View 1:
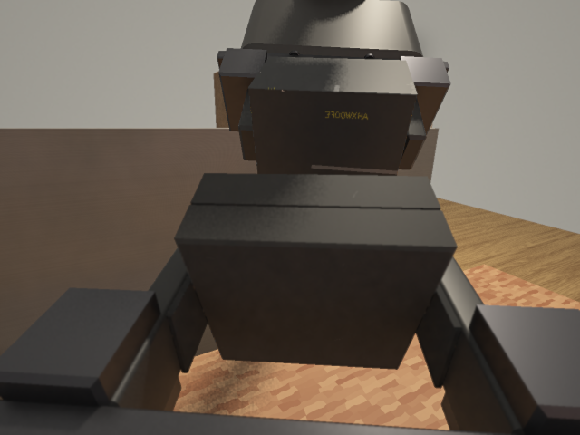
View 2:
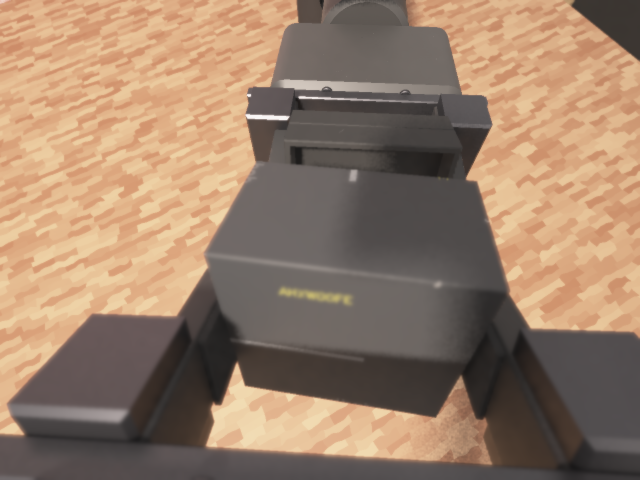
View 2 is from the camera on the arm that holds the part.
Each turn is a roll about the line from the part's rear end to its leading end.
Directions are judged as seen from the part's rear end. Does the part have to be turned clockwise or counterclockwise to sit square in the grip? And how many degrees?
counterclockwise, 3°
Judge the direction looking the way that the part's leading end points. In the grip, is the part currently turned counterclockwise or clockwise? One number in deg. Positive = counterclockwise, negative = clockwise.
-3
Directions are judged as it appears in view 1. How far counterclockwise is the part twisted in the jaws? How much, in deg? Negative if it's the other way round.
3
